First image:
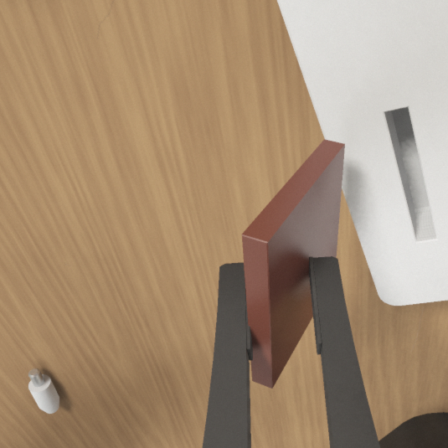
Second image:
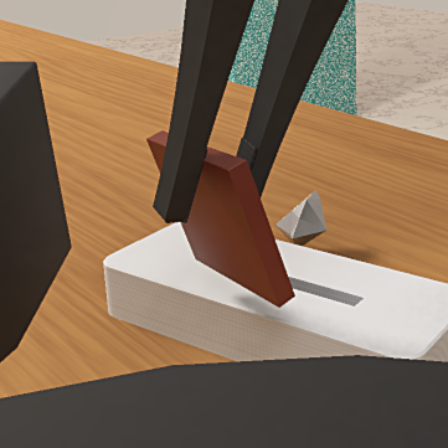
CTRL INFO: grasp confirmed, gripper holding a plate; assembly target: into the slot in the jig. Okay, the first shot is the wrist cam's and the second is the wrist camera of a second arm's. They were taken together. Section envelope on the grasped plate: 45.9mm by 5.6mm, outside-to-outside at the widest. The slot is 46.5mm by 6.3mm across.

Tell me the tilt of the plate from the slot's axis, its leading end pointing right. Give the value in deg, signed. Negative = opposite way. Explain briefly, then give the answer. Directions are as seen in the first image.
Leading end at (330, 214)
30 mm back along its center line: (284, 283)
If it were straight, that would be at (318, 295)
The difference has a component of 34.8 px left
At about 4.24 px/mm, that's 34.8 / 4.24 = 8.2 mm
Its tail end leans asin(8.2 / 30) = 16° that way, so its leading end points right
Answer: +16
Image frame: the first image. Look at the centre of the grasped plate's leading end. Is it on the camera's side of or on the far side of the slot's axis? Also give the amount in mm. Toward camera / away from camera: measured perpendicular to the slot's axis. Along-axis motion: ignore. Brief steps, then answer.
The first image: leading end at (330, 214), slot at (412, 181)
The second image: leading end at (242, 277), slot at (296, 283)
Let g be the gap along the axis, d the offset away from the first image's camera, and s the offset to the right in the first image
s ≈ -22.7 mm
In the first image it looks 7.5 mm out along the axis: 0.58 g + 0.81 d + 0.11 s = 7.5
In the second image it looks 2.5 mm out along the axis: 0.89 g - 0.36 d + 0.28 s = 2.5
Solving: g = 11.6 mm, d = 4.0 mm
Answer: 4.0 mm to the far side
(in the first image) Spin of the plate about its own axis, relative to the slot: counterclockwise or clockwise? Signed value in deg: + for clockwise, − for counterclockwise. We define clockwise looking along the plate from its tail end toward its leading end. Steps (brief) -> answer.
Across its leading end, its midline runs from (320, 212) to (339, 217)
Matched to the slot, that would run from (321, 215) to (339, 214)
So it's rolled about 19° clockwise
Answer: +19
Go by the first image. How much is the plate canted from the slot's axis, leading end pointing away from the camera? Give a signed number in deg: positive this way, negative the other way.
+4
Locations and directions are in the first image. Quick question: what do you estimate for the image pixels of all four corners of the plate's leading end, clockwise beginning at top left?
(324, 138), (345, 143), (334, 277), (318, 272)
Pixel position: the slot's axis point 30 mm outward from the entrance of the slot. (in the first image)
(416, 254)
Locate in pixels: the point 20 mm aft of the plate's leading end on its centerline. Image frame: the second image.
(219, 219)
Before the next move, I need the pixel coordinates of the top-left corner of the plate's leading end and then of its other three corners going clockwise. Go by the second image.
(195, 260), (210, 250), (295, 296), (279, 308)
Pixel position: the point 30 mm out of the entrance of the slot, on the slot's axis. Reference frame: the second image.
(293, 193)
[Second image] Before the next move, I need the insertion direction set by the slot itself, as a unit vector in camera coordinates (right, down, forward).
[0.00, 0.96, 0.27]
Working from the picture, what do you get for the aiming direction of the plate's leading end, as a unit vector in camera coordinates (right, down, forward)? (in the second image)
[0.25, 0.89, 0.39]
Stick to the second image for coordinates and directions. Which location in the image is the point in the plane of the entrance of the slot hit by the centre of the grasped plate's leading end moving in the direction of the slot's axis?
(244, 313)
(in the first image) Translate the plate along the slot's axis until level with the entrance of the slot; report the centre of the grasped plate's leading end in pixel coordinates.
(333, 189)
